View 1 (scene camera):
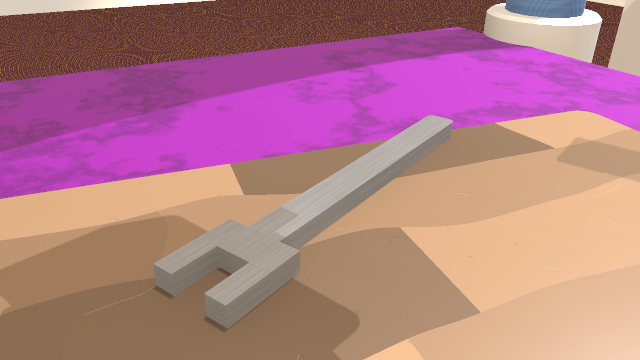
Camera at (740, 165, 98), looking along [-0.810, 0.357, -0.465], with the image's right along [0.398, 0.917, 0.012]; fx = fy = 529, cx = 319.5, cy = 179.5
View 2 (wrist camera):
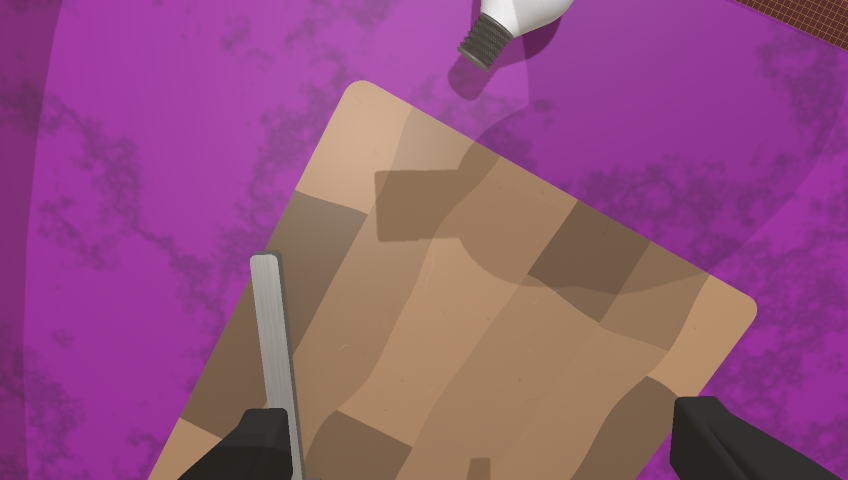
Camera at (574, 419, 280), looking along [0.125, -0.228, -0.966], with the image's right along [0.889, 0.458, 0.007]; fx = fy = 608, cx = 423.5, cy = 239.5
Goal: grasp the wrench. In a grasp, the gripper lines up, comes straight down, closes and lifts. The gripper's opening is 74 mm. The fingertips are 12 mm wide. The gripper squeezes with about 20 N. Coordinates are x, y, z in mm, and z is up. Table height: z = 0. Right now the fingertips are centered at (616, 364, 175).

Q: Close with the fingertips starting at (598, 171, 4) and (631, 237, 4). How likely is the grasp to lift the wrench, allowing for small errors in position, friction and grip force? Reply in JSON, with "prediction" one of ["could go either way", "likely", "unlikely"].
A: {"prediction": "could go either way"}
